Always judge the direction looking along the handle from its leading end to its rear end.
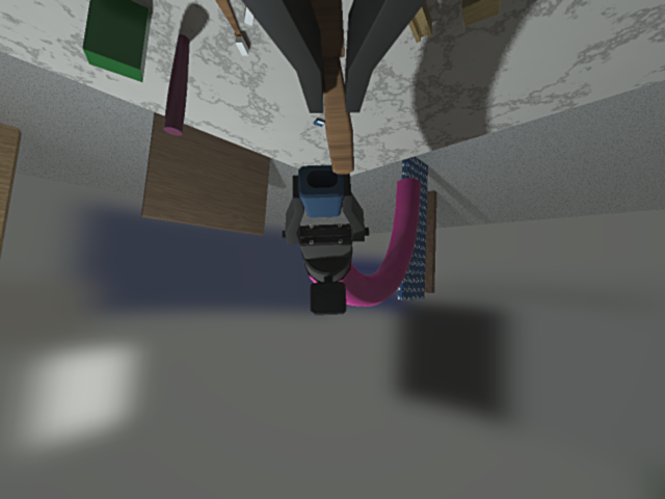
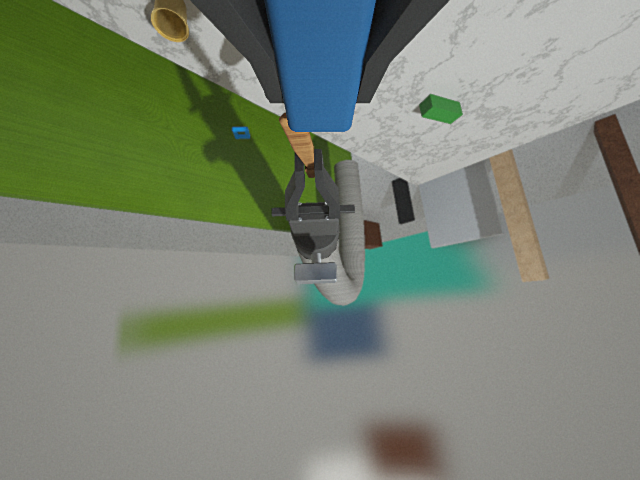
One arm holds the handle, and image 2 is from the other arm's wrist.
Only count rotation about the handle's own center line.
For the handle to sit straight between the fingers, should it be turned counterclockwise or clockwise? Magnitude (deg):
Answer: 0°
